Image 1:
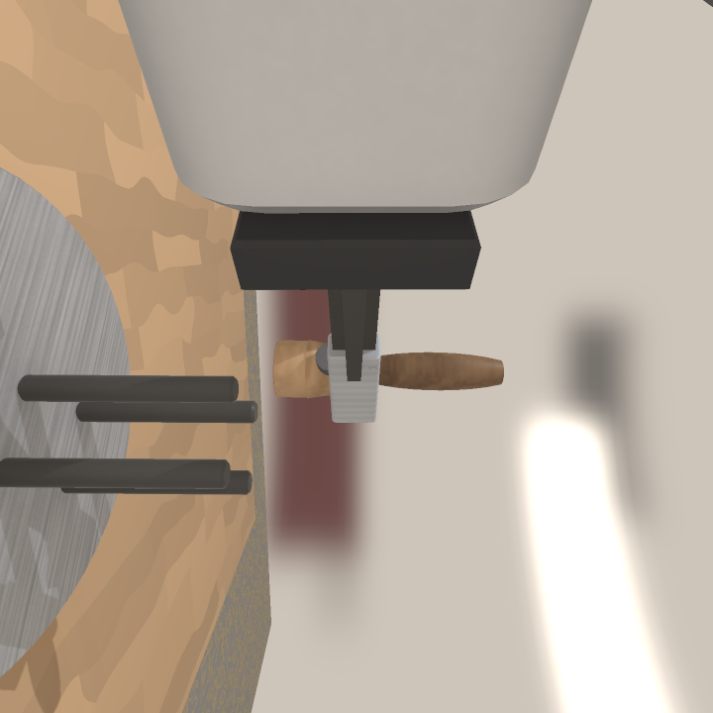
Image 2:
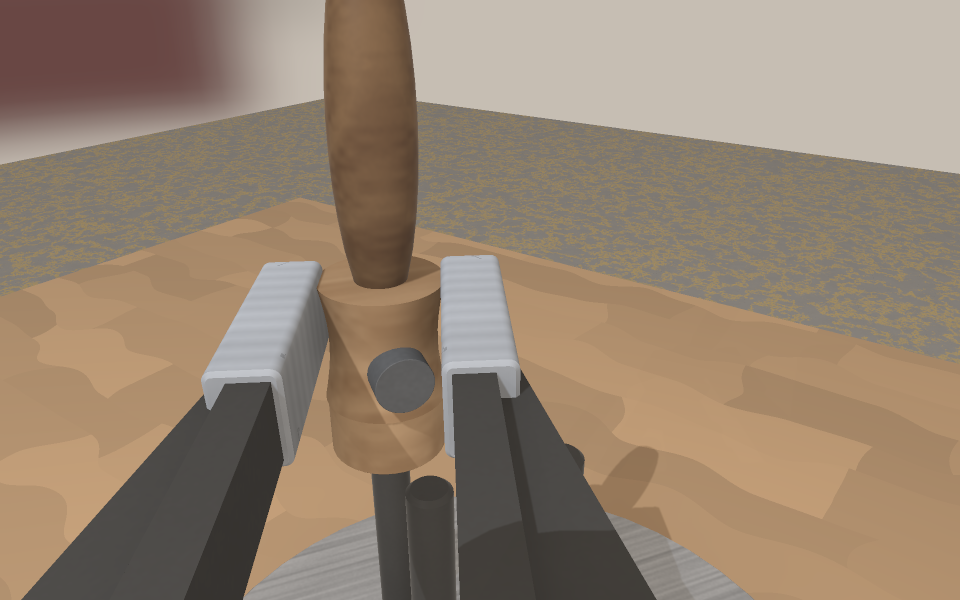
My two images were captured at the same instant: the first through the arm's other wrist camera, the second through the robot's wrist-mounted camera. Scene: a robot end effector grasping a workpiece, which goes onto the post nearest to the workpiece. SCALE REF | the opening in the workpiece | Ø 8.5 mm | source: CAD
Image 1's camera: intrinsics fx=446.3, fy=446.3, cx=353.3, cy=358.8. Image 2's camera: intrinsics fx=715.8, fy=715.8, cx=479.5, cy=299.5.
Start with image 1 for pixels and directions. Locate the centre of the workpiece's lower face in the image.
[278, 368]
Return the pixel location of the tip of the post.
[235, 389]
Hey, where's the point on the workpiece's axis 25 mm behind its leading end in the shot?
[363, 370]
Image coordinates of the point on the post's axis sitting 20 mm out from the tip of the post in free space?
[304, 390]
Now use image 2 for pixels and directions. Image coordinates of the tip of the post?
[429, 488]
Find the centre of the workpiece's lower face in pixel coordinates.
[389, 439]
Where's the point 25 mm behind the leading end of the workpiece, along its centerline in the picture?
[381, 287]
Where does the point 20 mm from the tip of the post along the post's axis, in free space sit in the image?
[424, 382]
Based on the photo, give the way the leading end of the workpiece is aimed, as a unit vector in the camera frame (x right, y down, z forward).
[-0.01, 0.90, 0.43]
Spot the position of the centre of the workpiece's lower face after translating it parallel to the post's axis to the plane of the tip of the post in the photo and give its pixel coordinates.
[394, 502]
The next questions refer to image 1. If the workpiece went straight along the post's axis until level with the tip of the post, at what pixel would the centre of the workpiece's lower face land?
[237, 368]
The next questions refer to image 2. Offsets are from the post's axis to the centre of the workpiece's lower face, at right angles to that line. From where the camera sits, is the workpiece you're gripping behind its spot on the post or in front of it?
In front
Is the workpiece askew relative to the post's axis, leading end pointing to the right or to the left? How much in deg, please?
1° left
